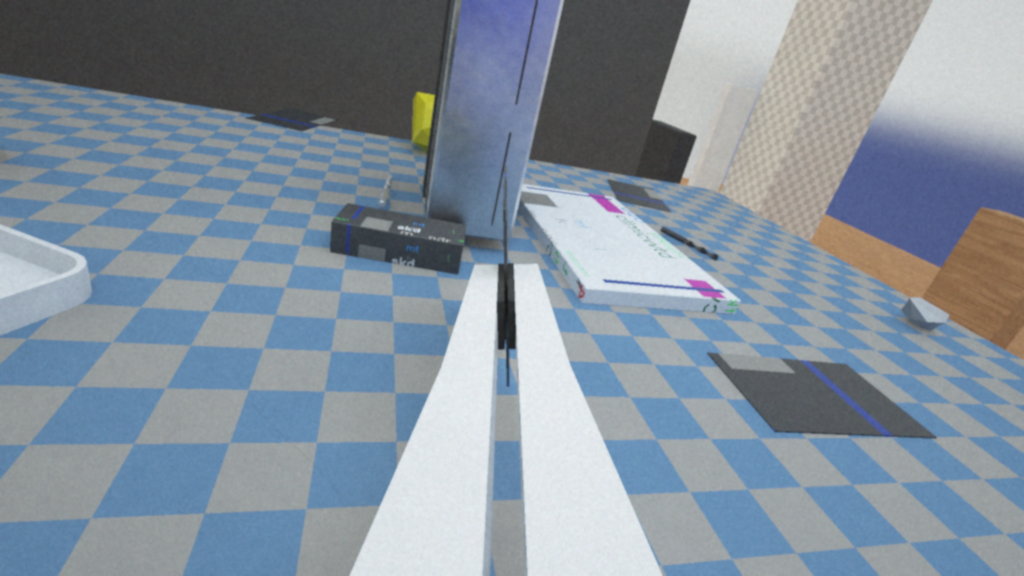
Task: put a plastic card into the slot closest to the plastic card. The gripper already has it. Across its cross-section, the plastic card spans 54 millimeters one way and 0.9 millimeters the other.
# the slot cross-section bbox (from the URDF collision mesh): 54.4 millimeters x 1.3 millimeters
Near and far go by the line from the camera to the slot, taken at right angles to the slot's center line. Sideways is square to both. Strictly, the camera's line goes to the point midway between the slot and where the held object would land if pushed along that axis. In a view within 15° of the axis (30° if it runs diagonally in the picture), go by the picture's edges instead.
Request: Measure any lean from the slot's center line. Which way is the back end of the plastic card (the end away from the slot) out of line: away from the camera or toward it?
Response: Toward it

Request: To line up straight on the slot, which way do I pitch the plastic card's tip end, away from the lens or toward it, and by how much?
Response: Toward the lens, 9°

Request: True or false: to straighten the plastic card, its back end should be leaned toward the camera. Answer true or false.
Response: false

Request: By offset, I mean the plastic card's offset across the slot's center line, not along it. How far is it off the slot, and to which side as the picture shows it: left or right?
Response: 6 mm to the left

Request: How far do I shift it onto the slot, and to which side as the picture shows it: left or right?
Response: 6 mm to the right

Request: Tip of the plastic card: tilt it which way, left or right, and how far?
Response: 5° to the left

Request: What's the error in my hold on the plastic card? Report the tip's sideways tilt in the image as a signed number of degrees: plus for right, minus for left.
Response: 5°

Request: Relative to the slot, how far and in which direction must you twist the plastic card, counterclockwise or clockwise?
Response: Twist it 12° clockwise.

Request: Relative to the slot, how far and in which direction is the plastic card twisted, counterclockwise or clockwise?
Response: It's twisted 12° counterclockwise.

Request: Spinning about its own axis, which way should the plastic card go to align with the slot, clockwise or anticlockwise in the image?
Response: It should go clockwise.
